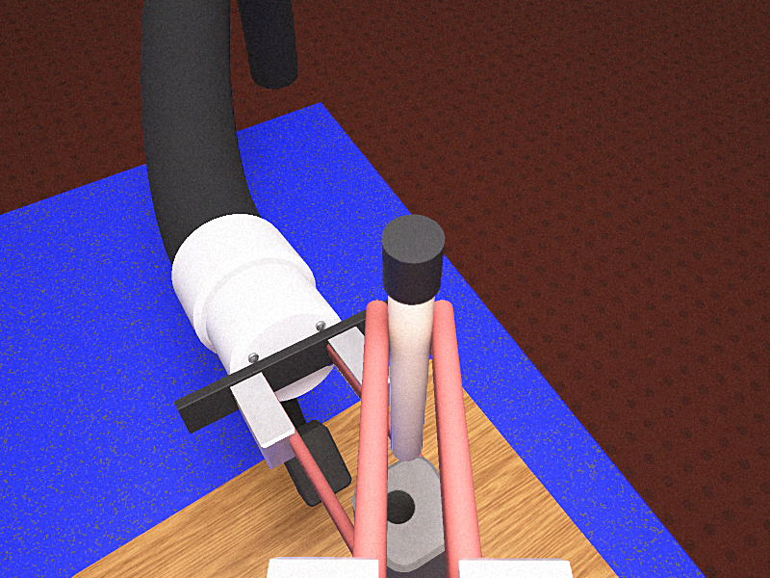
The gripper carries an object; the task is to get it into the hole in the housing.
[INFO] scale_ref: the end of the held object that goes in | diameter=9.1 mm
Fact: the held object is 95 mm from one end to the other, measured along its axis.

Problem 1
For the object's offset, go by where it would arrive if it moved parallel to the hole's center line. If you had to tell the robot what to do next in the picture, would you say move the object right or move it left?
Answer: I'd say move it left.
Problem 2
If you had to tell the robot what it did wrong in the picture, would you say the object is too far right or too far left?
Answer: I'd say it's too far right.
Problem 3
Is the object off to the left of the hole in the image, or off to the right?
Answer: It's off to the right.
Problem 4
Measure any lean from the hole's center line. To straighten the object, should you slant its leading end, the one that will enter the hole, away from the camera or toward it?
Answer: toward
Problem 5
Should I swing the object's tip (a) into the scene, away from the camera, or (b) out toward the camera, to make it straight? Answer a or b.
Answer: b
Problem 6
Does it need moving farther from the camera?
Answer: No.
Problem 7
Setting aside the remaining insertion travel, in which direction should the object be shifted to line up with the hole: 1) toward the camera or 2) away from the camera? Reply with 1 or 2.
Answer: 1
